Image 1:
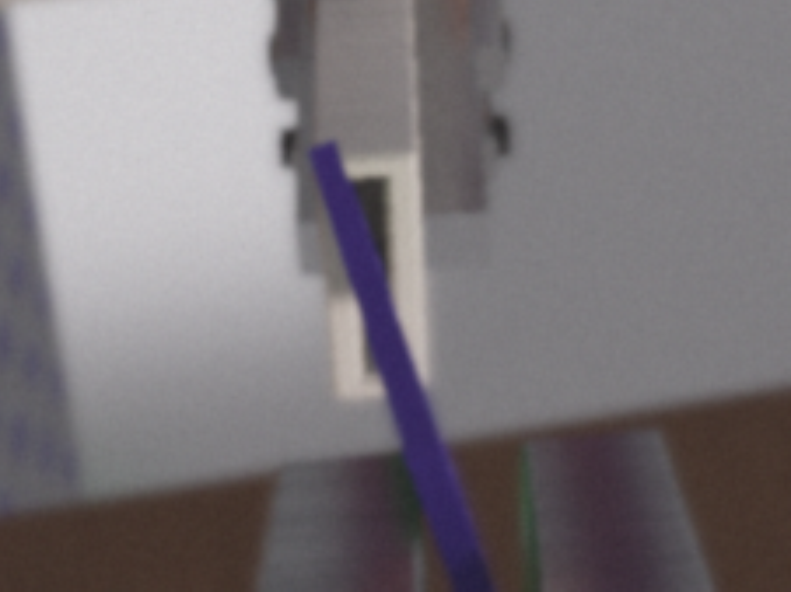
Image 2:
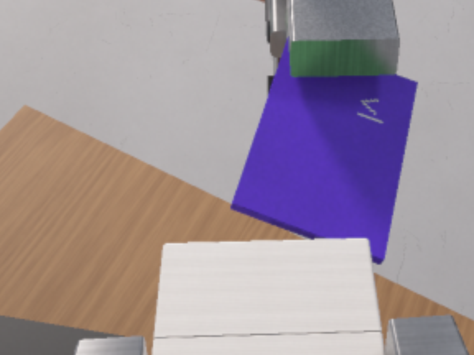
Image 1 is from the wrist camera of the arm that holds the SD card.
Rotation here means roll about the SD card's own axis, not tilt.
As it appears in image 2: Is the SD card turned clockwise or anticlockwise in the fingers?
clockwise
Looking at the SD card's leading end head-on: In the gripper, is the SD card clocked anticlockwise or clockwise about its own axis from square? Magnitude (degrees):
14° clockwise
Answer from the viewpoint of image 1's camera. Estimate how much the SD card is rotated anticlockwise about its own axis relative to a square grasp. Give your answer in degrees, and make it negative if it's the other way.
14
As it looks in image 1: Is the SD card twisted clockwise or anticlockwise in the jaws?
anticlockwise
